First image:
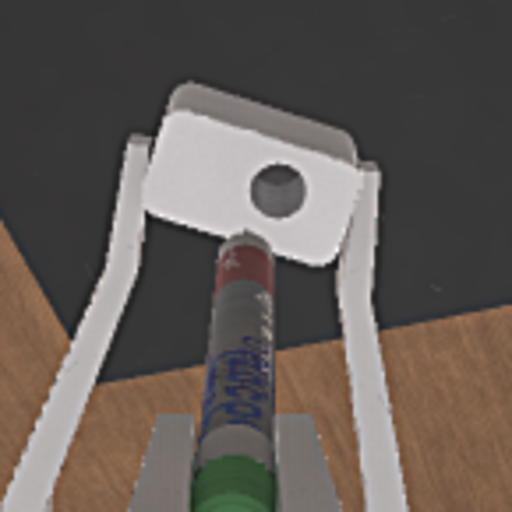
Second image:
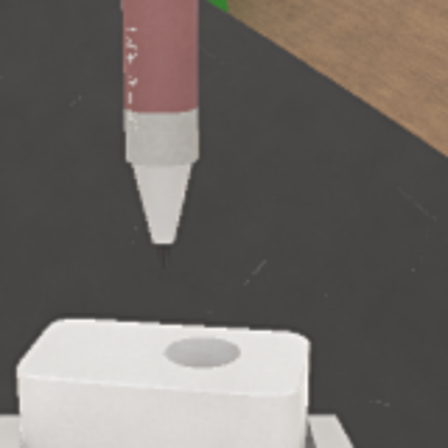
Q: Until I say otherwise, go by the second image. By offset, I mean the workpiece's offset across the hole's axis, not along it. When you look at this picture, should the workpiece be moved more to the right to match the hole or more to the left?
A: right
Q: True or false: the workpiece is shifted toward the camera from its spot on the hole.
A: True
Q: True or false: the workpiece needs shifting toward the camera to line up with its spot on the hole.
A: False
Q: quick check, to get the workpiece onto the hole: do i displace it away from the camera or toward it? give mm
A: away from the camera, 4 mm
